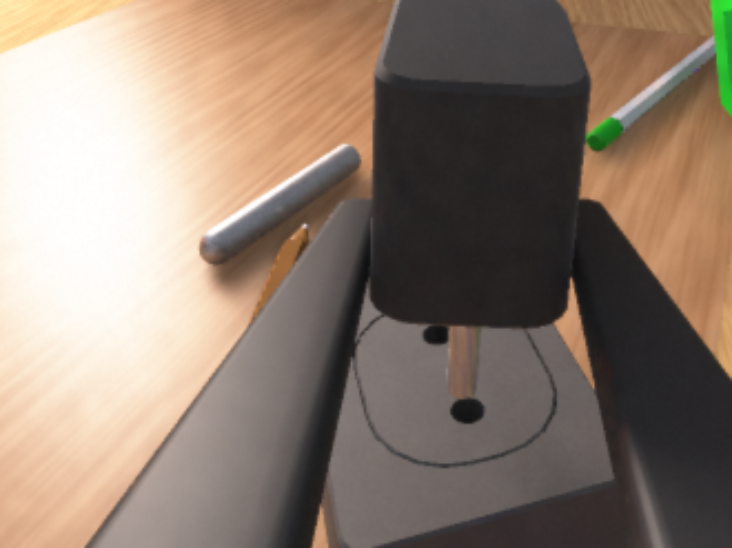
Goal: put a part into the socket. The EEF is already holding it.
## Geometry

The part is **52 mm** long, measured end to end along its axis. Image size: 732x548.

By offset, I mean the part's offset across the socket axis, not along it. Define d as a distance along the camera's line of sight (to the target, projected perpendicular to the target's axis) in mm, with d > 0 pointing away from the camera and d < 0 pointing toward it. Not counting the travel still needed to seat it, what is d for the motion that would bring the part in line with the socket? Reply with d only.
10.2

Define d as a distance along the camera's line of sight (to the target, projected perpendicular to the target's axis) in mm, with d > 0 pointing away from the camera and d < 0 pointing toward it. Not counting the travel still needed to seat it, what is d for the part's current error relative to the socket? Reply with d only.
-10.2

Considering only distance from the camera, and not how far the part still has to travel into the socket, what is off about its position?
It is too close to the camera

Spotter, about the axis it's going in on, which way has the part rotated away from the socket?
Clockwise

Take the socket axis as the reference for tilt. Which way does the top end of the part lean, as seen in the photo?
Right

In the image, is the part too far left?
No
